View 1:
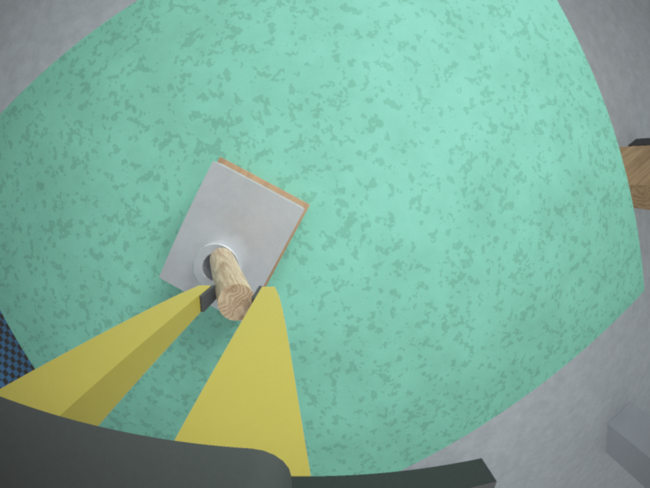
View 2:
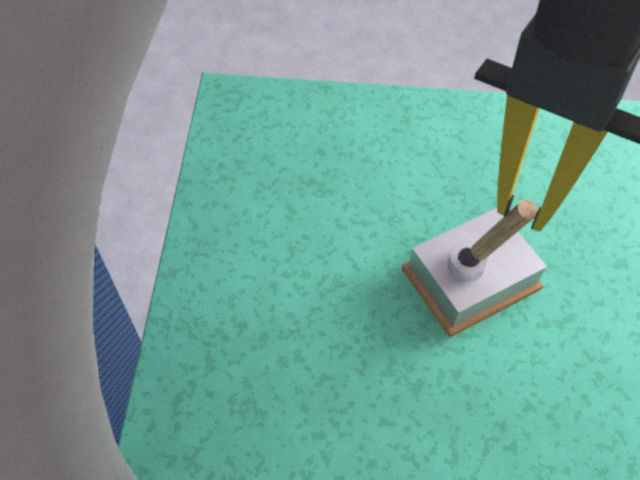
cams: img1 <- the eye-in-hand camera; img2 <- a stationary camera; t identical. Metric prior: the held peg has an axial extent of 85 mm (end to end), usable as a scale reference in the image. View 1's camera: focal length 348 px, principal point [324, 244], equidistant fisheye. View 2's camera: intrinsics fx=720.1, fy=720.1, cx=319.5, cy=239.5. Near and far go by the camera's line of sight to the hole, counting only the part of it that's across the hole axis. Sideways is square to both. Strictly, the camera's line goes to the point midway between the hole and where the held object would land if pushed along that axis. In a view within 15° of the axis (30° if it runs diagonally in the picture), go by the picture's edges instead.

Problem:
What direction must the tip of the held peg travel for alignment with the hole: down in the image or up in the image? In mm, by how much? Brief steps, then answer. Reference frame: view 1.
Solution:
Leading end at [222, 260], hole at [215, 267]
Gap along the axis ≈ 5.8 mm
Pushed straight in, it lands at [223, 258]
Its miss has a component of 9.5 px up in the image
Scale that way ≈ 1.46 px/mm
Offset = 9.5 / 1.46 = 6.5 mm
=> 6.5 mm down

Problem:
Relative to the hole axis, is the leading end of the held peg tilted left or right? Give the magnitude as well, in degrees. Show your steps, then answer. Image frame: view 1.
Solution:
Leading end at [222, 260]
50 mm back along its center line: [229, 280]
If it were straight, that would be at [203, 280]
The difference has a component of 24.4 px right
At about 1.87 px/mm, that's 24.4 / 1.87 = 13.0 mm
Its back end leans asin(13.0 / 50) = 15° that way, so its leading end points left
=> 15 degrees left

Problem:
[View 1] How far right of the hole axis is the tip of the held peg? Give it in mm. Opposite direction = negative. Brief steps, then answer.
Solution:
Leading end at [222, 260], hole at [215, 267]
Gap along the axis ≈ 5.8 mm
Pushed straight in, it lands at [223, 258]
Its miss has a component of 8.4 px right
Scale that way ≈ 1.44 px/mm
Offset = 8.4 / 1.44 = 5.8 mm
=> 5.8
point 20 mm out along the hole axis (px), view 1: [209, 275]
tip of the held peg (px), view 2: [479, 251]
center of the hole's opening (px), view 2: [469, 257]
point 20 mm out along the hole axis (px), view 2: [473, 244]
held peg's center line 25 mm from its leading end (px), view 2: [492, 240]
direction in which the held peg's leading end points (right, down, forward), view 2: [-0.23, 0.39, 0.89]
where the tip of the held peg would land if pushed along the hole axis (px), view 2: [478, 254]

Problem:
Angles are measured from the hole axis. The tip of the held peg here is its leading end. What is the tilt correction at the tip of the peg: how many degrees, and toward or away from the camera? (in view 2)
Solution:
3° toward the camera

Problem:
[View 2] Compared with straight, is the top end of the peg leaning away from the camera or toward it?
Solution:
Toward
